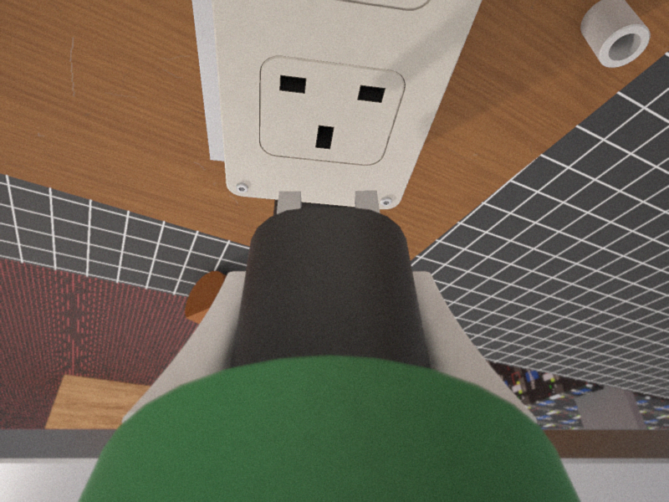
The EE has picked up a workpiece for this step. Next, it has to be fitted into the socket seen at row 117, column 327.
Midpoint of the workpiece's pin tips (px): (328, 219)
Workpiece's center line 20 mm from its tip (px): (328, 267)
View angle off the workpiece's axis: 43°
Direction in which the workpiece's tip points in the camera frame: [-0.01, -0.73, 0.68]
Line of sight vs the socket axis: 37°
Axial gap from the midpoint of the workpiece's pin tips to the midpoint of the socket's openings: 20.6 mm
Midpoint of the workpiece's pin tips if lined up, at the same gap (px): (327, 166)
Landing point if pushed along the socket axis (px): (328, 171)
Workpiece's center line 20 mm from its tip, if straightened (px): (327, 273)
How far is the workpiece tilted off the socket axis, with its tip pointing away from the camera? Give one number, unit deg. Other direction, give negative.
8
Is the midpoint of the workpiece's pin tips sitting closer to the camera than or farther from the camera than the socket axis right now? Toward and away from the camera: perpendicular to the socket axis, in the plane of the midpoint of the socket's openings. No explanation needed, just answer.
Farther
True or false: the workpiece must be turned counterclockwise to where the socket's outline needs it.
False
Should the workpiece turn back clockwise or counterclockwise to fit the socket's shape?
clockwise
